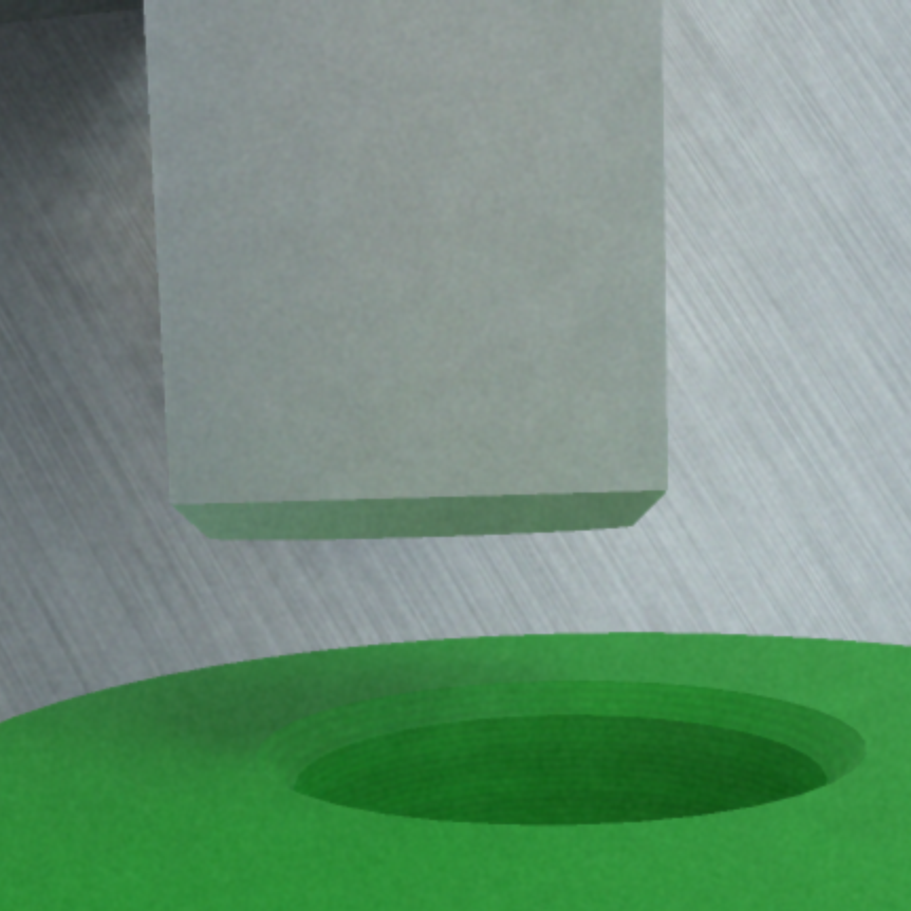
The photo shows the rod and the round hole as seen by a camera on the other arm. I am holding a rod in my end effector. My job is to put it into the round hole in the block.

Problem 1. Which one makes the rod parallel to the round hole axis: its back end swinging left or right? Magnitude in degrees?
0 degrees

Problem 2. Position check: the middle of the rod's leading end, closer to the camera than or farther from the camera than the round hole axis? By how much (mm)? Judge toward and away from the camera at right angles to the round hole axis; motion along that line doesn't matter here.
farther, 5.3 mm

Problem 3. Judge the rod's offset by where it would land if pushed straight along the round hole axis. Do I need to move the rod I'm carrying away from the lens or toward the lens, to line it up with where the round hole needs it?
I need to move it toward the lens.

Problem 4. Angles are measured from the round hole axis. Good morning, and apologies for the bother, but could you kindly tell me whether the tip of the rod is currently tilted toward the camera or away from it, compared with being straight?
Toward

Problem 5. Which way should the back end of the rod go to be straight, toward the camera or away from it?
Toward the camera, by 3°.

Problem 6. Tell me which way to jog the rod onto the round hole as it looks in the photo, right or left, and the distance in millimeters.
Right, 7.5 millimeters

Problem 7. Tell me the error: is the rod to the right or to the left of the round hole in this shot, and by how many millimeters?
To the left, 7.5 millimeters

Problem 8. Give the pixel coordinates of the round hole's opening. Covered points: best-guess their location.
(556, 736)

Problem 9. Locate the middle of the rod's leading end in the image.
(422, 530)

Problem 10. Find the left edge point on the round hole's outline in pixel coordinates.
(295, 743)

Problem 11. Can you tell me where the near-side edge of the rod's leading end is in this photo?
(410, 537)

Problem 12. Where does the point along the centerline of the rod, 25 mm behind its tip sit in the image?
(407, 96)

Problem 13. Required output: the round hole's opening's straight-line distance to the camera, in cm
7.5 cm

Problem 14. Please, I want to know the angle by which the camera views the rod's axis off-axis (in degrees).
88 degrees

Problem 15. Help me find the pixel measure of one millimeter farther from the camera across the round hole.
4.1

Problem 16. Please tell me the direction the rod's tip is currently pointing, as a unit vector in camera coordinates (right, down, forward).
[0.03, 0.99, 0.11]

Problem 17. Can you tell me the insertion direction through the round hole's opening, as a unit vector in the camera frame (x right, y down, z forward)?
[0.03, 0.99, 0.15]

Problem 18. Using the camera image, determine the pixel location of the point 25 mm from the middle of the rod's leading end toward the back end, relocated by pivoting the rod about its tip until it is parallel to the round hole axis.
(406, 91)

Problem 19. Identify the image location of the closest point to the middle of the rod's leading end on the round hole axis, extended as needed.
(552, 533)

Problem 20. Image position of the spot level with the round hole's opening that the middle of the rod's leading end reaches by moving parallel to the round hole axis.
(428, 720)
